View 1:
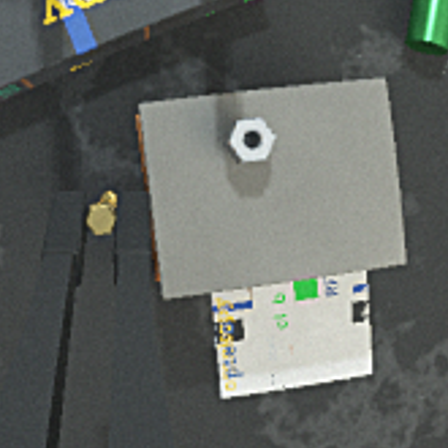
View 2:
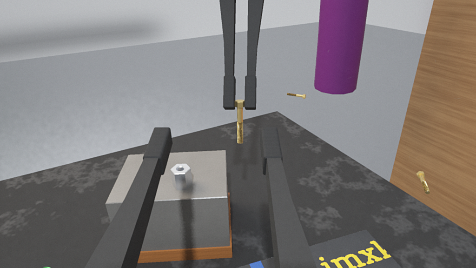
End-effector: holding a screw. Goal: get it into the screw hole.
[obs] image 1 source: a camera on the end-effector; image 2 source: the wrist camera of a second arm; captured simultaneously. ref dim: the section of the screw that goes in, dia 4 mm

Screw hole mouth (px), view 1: (252, 139)
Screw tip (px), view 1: (109, 198)
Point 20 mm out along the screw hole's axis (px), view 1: (265, 134)
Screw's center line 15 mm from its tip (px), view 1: (105, 208)
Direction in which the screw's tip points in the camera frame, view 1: [0.00, -0.16, 0.99]
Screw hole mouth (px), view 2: (180, 168)
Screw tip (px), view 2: (240, 142)
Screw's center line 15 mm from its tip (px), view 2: (240, 121)
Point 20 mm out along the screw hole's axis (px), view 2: (177, 142)
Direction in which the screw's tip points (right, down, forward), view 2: [0.01, 0.93, 0.36]
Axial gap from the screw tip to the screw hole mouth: 11 mm
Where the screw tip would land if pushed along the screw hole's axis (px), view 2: (240, 156)
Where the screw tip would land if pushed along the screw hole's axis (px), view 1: (111, 197)
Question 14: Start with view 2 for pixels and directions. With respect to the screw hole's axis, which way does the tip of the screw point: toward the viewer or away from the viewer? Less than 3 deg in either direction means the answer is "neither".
Toward
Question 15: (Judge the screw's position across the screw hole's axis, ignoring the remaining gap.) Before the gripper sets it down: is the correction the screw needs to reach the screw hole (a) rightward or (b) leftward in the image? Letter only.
b
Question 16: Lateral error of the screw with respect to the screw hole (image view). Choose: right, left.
Right
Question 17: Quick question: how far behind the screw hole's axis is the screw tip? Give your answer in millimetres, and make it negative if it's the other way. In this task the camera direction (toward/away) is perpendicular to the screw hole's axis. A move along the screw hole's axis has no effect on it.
8
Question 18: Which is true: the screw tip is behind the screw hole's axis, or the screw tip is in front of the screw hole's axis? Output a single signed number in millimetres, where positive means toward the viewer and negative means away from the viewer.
-8
